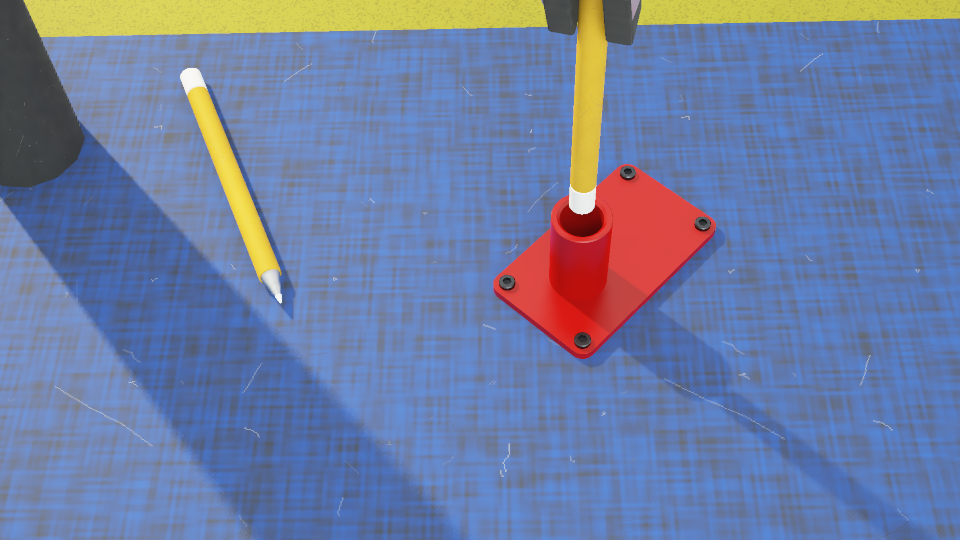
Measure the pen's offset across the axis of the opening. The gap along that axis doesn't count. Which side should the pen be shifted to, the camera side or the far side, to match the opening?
The far side, 2 mm.
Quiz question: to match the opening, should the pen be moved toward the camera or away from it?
Away from it
